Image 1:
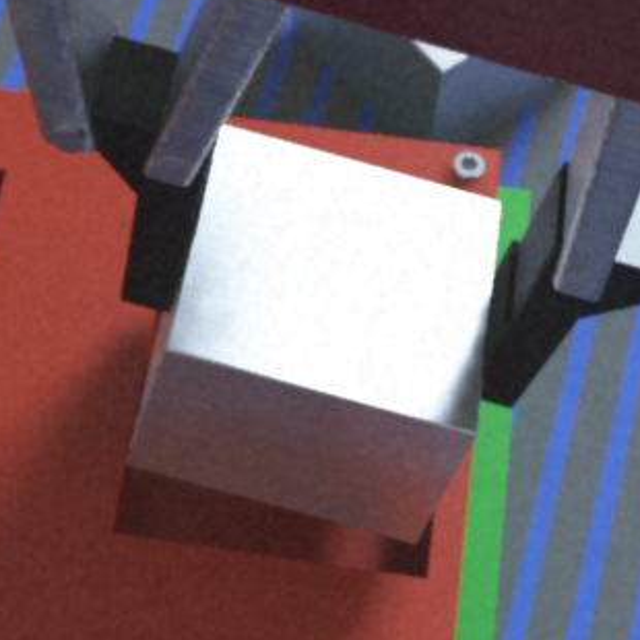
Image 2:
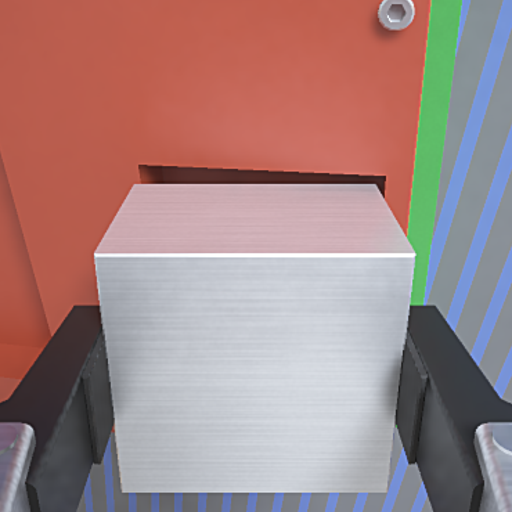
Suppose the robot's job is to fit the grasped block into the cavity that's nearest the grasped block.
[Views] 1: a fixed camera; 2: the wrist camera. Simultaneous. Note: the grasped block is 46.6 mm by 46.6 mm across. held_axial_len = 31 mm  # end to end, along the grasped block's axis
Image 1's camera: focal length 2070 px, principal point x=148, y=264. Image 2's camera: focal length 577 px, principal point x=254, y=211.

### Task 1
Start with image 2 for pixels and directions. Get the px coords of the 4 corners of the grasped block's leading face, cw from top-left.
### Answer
x=134, y=183, x=375, y=183, x=358, y=379, x=150, y=379
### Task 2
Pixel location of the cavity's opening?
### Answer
x=261, y=273
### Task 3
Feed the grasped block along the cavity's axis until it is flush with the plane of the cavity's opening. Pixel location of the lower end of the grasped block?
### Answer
x=261, y=268
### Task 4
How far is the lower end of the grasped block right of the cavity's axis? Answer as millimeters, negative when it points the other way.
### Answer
-0.4
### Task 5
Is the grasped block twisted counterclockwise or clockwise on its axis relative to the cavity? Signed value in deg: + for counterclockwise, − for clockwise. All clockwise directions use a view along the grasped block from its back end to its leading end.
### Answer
-2
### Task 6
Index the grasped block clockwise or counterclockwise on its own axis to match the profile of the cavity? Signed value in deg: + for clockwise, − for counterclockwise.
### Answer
-2
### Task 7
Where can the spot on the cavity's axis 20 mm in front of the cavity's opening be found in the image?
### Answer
x=242, y=333
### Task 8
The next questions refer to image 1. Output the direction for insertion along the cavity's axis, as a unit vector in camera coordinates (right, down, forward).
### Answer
[0.02, 0.56, 0.83]
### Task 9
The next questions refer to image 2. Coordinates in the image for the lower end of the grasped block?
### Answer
x=254, y=288
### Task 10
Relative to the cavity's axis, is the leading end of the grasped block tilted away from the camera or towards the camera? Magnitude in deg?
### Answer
10 deg away
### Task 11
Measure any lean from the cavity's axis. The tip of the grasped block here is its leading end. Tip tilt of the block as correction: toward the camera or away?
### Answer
As correction, the tip should be tilted 10° toward the camera.
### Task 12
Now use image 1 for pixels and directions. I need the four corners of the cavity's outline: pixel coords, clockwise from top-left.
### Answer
x=163, y=272, x=455, y=311, x=427, y=578, x=111, y=532
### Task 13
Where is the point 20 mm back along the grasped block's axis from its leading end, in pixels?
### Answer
x=323, y=314
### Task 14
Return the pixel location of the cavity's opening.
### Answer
x=289, y=418
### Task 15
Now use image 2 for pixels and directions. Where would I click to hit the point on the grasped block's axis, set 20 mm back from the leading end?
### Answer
x=254, y=345
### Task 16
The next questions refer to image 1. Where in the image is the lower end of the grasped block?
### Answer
x=291, y=388
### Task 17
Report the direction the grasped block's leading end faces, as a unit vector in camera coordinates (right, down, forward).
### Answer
[-0.19, 0.62, 0.76]
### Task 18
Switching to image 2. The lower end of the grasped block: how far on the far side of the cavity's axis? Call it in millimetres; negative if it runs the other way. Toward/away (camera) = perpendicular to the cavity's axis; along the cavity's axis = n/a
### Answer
-1.3
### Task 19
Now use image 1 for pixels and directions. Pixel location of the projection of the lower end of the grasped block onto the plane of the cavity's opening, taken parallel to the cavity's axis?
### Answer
x=290, y=411
